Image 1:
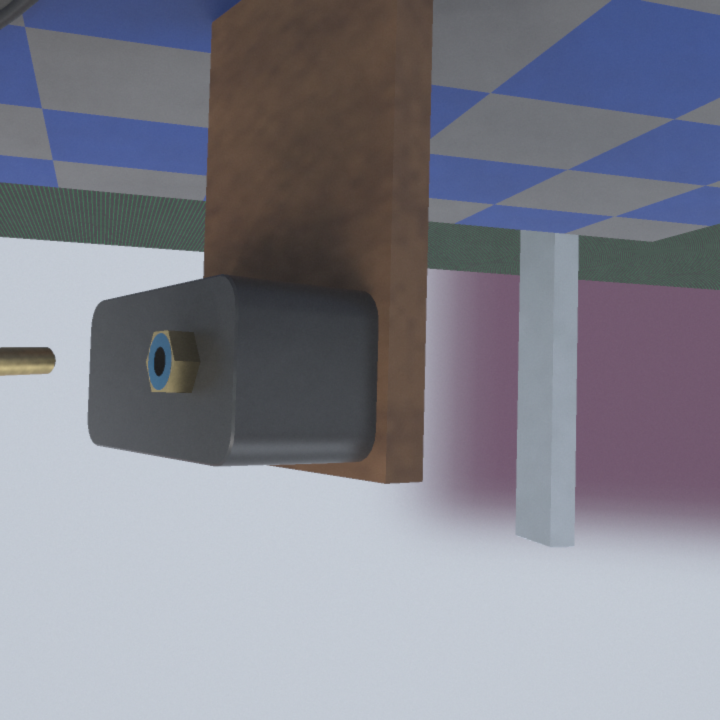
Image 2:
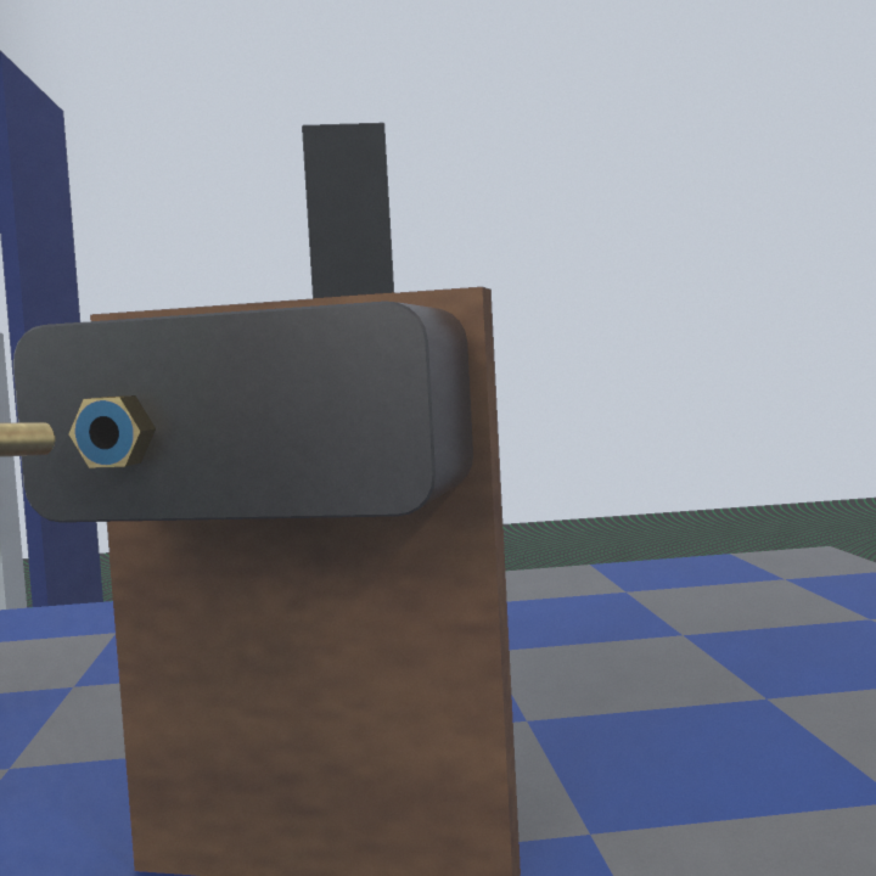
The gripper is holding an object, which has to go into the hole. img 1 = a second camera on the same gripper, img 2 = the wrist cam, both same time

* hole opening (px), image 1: [159, 361]
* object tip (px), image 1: [49, 360]
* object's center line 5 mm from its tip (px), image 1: [19, 361]
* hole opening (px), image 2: [104, 432]
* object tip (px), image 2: [48, 438]
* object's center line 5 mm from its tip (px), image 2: [11, 439]
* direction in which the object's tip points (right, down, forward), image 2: [0.55, -0.02, 0.83]
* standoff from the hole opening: 16.2 mm
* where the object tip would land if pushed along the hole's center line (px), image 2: [118, 428]
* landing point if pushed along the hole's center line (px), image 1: [153, 365]

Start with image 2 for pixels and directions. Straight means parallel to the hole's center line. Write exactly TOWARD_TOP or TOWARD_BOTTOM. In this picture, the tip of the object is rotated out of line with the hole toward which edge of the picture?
TOWARD_BOTTOM

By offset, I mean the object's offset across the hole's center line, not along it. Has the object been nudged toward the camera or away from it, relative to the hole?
Toward it

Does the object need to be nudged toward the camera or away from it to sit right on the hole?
Away from it

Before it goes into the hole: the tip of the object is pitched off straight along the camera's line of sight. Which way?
Toward the lens

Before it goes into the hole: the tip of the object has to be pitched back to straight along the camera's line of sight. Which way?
Away from the lens
